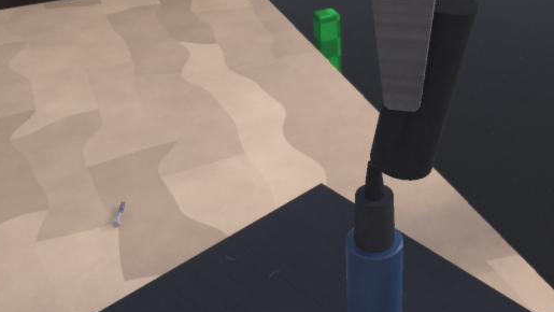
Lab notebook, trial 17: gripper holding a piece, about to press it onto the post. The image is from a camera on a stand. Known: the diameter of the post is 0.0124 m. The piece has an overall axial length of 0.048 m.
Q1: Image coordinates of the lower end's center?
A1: (400, 161)
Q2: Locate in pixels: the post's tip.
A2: (374, 162)
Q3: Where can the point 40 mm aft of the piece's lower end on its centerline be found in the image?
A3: (435, 28)
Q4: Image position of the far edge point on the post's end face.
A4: (374, 159)
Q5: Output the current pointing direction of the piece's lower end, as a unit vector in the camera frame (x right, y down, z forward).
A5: [-0.19, 0.85, 0.49]
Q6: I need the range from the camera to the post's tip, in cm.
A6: 21.2 cm
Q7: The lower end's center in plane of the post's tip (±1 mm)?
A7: No
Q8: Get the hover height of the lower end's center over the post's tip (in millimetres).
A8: 7 mm
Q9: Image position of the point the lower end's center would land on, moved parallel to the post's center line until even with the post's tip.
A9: (400, 181)
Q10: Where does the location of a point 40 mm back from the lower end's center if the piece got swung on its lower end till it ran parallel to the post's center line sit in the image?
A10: (403, 24)
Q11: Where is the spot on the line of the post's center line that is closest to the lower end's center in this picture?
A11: (374, 143)
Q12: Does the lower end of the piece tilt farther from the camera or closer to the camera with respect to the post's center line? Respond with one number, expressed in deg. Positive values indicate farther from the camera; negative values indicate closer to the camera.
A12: 1
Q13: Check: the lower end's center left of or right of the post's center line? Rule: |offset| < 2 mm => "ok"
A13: Right
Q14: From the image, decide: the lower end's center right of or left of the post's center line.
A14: Right
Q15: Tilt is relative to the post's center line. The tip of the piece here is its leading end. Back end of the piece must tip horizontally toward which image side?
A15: Left
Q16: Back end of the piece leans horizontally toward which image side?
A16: Right
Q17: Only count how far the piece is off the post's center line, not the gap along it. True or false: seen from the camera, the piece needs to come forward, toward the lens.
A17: False
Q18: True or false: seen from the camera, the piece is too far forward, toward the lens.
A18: True
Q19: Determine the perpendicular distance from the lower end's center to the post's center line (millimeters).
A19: 11 mm
